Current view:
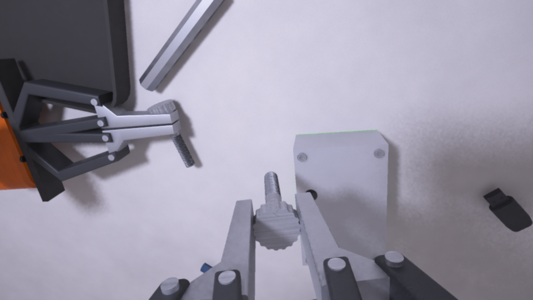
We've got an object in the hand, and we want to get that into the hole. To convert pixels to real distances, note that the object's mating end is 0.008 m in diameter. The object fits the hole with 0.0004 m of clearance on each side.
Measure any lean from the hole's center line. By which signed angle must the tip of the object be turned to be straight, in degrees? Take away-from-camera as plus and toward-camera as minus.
-3°

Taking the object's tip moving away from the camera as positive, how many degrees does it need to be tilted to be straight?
-3°

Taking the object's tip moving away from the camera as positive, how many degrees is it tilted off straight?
3°

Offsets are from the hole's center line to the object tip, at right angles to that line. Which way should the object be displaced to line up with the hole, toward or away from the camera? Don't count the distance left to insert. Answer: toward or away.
away

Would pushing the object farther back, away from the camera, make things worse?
No

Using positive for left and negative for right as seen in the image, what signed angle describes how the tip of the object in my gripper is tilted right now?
10°

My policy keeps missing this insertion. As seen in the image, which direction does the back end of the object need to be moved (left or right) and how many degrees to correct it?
Left, 10 degrees

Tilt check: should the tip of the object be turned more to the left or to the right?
right

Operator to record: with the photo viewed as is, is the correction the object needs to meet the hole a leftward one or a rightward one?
Rightward

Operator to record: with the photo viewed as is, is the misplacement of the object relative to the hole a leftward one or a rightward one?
Leftward

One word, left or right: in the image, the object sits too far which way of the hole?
left
